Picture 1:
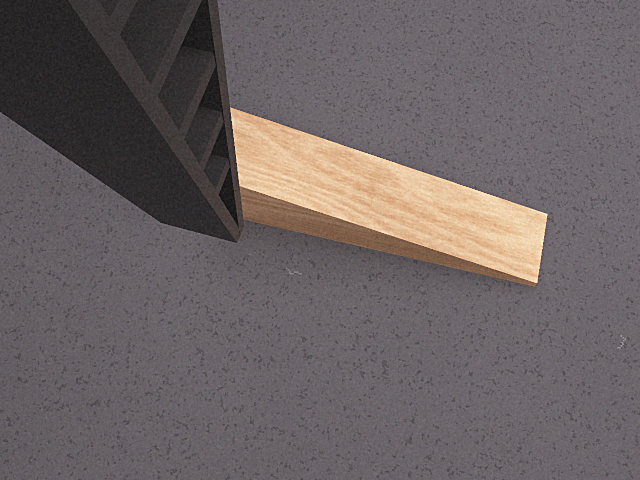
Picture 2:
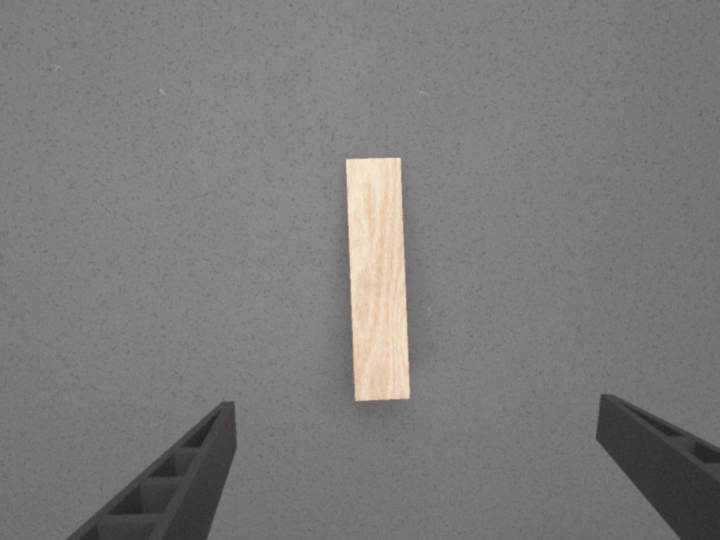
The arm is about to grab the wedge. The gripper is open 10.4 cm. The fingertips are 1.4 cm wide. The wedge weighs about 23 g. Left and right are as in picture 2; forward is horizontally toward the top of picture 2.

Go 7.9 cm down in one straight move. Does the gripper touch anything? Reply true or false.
false
